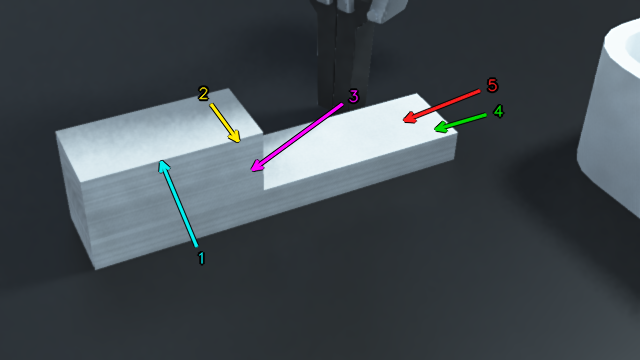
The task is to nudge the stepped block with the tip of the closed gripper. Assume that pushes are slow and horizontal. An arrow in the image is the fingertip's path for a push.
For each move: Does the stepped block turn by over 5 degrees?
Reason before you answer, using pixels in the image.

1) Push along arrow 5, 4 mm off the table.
Center of mass: (223, 168)
Path: (479, 91) to (405, 120)
The line of the push goes through the center of mass.
That leaves almost no lever to turn it.
Answer: No.
